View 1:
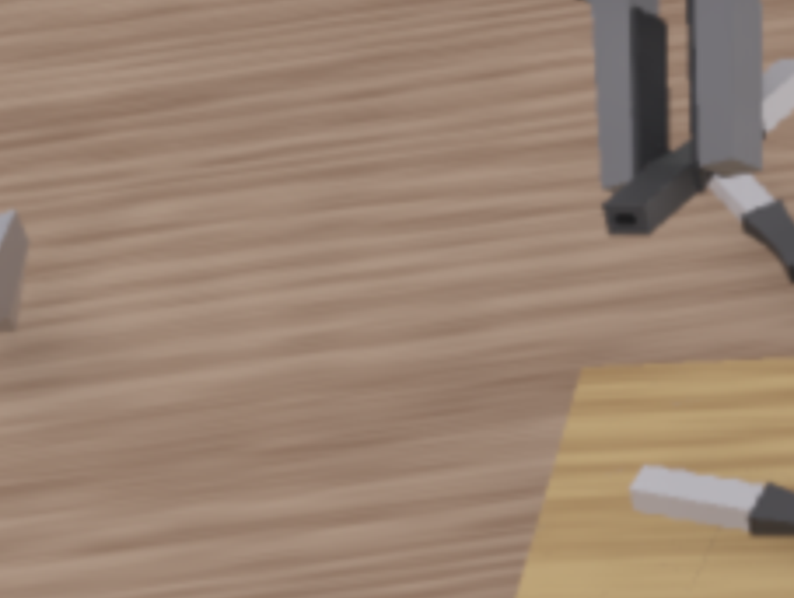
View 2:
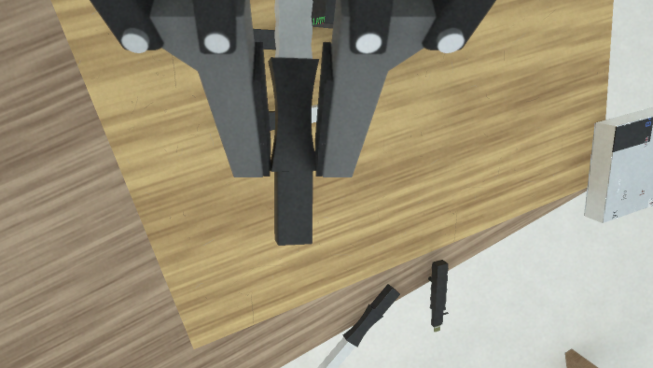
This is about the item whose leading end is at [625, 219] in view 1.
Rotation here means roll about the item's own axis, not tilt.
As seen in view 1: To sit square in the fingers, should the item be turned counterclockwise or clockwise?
counterclockwise

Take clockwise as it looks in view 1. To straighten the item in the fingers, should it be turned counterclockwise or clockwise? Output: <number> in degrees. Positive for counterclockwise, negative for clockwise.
+11

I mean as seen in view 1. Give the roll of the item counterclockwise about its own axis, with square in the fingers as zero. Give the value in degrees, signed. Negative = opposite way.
-11

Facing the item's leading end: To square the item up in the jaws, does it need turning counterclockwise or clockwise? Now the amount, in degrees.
counterclockwise, 11°
